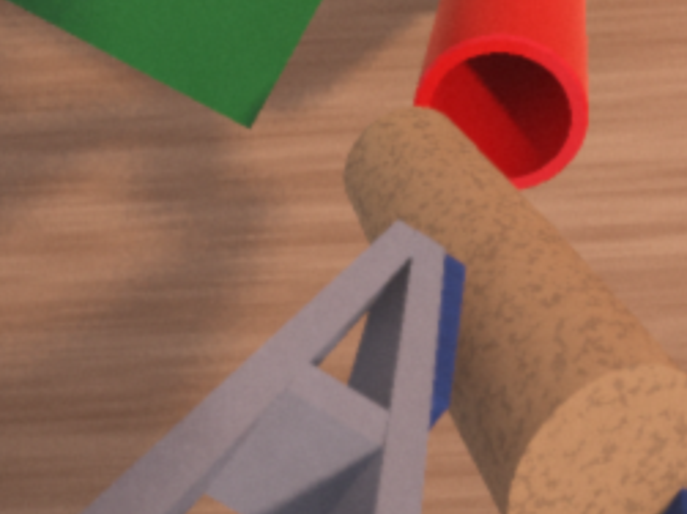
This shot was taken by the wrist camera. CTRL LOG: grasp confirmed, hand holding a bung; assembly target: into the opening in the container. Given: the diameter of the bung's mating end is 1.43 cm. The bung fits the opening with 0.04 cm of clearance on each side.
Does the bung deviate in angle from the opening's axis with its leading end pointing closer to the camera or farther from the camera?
farther

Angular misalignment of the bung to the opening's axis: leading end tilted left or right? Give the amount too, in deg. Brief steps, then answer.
Leading end at [403, 164]
30 mm back along its center line: [538, 360]
If it were straight, that would be at [343, 400]
The difference has a component of 185.3 px right
At about 13.65 px/mm, that's 185.3 / 13.65 = 13.6 mm
Its back end leans asin(13.6 / 30) = 27° that way, so its leading end points left
Answer: left, 27°
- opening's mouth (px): [500, 116]
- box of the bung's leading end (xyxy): [344, 107, 460, 220]
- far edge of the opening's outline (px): [488, 178]
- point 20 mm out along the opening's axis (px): [487, 235]
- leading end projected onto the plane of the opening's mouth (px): [416, 115]
